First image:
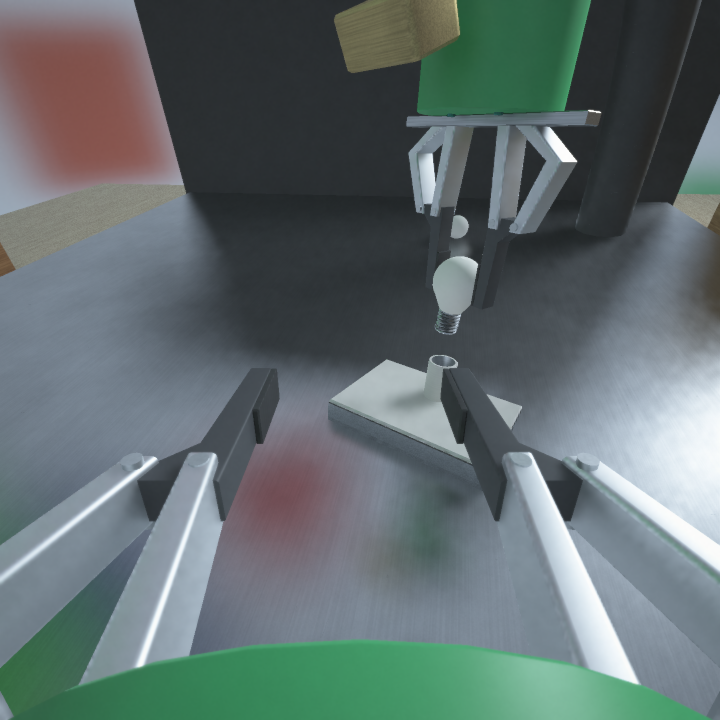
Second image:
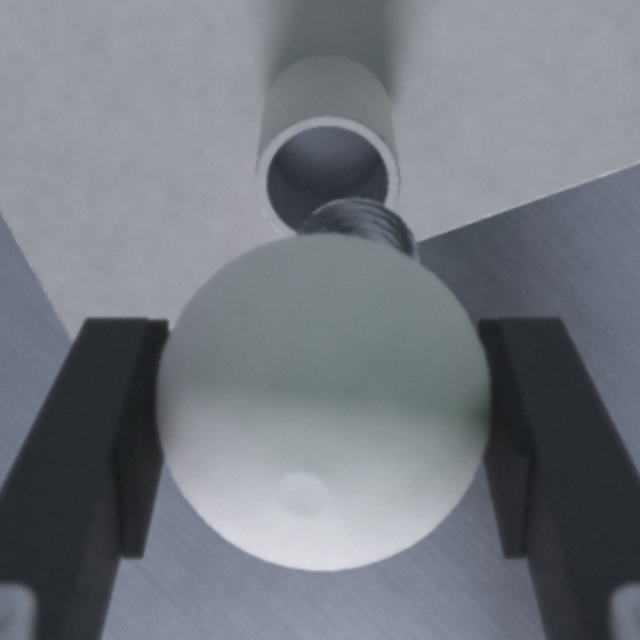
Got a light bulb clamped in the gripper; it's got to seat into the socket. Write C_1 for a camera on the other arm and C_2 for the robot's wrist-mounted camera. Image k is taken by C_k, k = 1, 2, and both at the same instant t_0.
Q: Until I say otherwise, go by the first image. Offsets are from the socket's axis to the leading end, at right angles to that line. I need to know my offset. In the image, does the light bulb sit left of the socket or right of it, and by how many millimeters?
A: Left of it, 2.9 mm

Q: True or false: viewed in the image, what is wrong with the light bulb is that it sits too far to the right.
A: False

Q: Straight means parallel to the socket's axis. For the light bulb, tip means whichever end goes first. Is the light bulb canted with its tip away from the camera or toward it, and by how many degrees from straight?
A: Tip away from the camera, 5°

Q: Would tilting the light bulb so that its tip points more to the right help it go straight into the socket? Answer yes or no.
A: yes

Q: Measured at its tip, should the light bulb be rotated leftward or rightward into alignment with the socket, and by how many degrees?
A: Rightward, 4°

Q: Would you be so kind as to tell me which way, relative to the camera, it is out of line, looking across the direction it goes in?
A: Away from the camera

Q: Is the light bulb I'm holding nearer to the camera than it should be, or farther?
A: It's farther than it should be.

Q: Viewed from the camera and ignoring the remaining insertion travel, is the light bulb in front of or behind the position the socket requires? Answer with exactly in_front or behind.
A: behind
